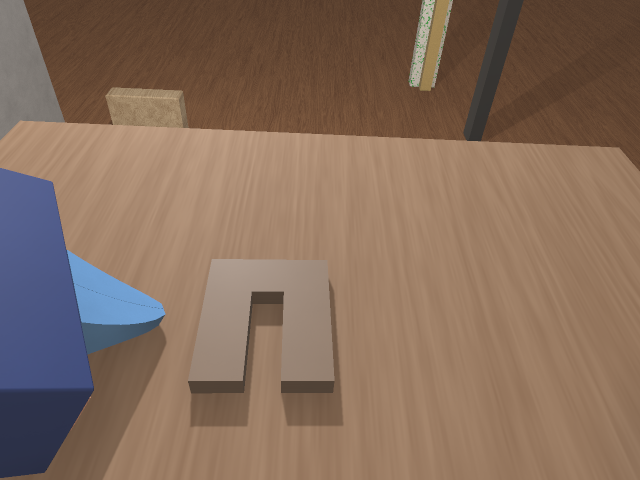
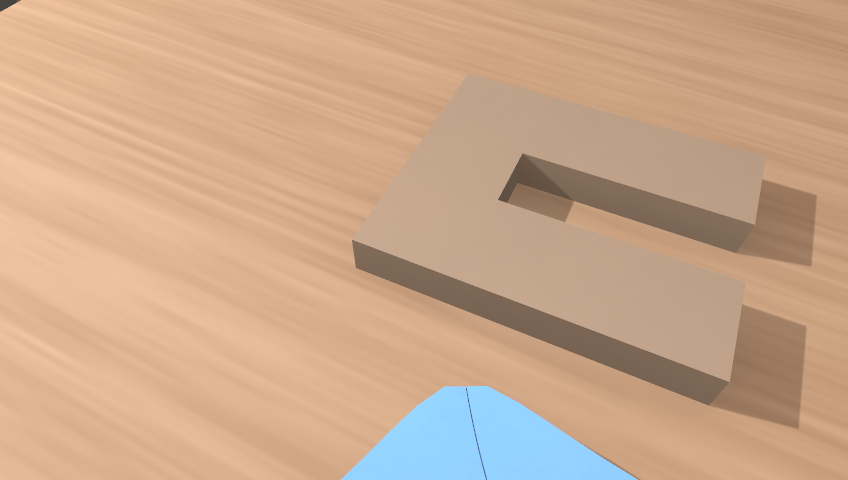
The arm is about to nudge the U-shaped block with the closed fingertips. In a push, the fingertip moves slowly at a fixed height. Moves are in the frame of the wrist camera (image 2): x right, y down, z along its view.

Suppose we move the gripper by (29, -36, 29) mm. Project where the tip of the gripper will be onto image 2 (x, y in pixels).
(570, 235)

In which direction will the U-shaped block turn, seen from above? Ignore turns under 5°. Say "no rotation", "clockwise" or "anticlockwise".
anticlockwise
